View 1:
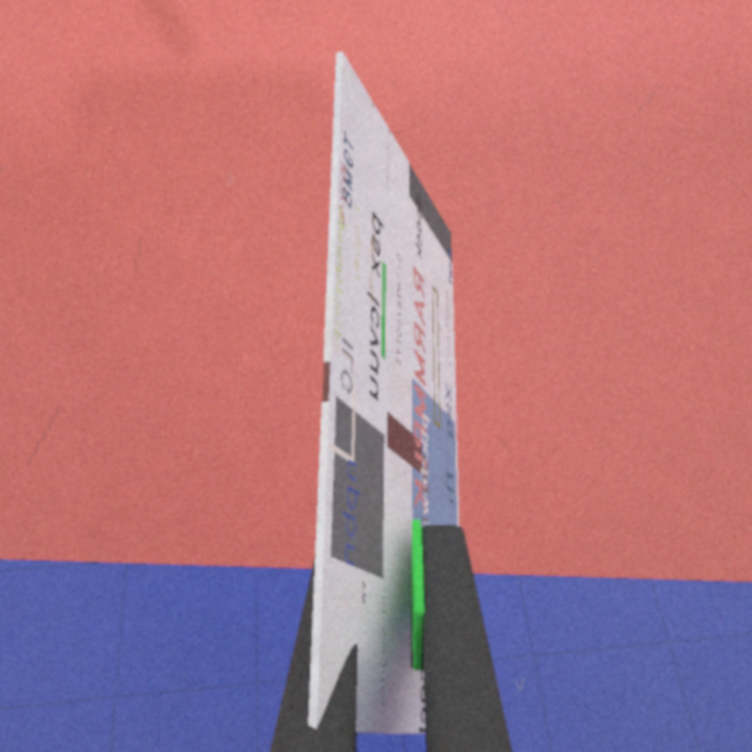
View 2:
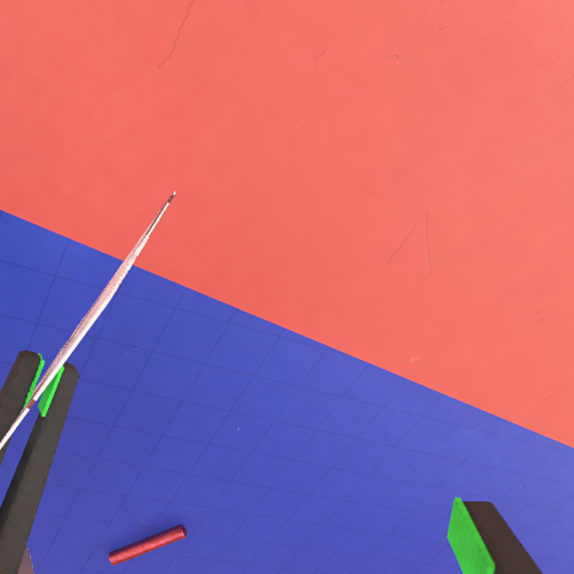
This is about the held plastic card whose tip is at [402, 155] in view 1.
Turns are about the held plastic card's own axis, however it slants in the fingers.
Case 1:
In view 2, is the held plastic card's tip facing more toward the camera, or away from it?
toward
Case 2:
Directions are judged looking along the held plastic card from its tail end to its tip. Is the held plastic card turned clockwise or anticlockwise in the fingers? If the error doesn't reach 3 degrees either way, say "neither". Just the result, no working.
anticlockwise
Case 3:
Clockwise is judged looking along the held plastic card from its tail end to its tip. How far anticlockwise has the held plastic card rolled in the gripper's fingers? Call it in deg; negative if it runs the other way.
20
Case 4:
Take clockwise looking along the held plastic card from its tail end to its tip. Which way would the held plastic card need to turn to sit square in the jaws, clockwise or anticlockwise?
clockwise
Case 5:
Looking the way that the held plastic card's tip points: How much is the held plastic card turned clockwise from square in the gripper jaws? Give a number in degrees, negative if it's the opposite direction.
-20
